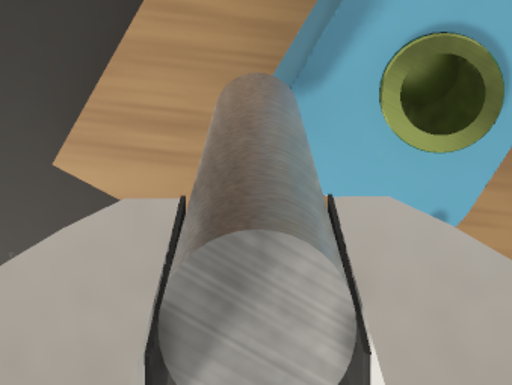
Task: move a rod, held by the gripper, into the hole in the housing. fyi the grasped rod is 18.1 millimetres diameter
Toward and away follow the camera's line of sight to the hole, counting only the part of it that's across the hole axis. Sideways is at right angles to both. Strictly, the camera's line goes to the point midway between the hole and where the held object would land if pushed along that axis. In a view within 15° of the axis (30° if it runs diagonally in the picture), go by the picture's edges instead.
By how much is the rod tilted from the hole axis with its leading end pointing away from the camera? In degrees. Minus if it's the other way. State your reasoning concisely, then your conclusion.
If it were straight, the rod would be seen about 21° from end-on
It's seen about 14° from end-on
Its rear end leans 21 - 14 = 7° toward the camera, so its leading end points away from the camera
So: 7
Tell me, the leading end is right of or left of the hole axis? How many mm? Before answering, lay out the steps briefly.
Leading end at [256, 115], hole at [442, 94]
Gap along the axis ≈ 4.2 mm
Pushed straight in, it lands at [256, 108]
Its miss has a component of 177.0 px left
Scale that way ≈ 4.61 px/mm
Offset = 177.0 / 4.61 = 38.4 mm
So: 38.4 mm left
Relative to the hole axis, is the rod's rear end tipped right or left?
right
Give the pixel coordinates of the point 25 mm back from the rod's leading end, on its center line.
[256, 151]
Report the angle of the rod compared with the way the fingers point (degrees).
7
